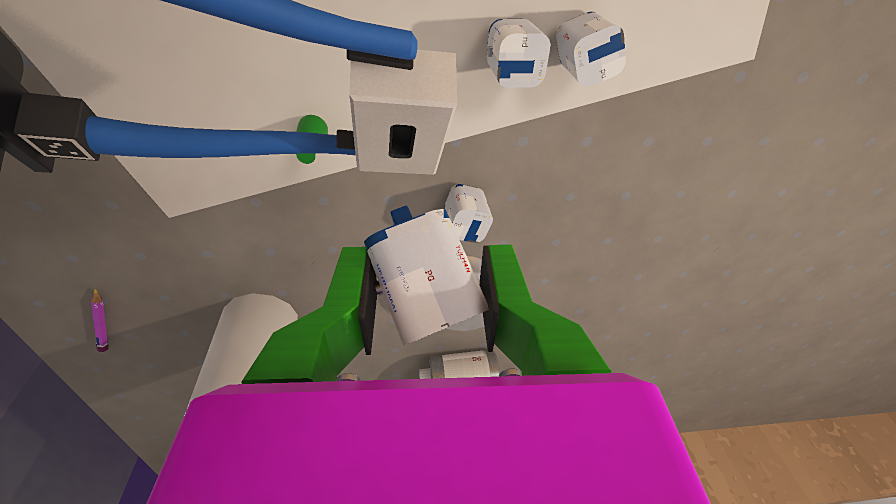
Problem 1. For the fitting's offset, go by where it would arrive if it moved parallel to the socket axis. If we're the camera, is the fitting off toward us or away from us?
away from us
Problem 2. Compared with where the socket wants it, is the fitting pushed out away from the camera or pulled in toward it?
Pushed out
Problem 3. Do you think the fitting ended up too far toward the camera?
No
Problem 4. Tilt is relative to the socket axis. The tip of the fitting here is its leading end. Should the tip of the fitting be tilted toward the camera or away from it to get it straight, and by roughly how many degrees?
Away from the camera, 2°
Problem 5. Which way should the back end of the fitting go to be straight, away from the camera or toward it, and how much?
Toward the camera, 2 degrees.
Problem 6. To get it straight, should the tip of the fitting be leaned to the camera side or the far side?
Lean it 2° to the far side.
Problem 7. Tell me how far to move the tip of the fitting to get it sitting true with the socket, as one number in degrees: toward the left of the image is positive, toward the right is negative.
-22°
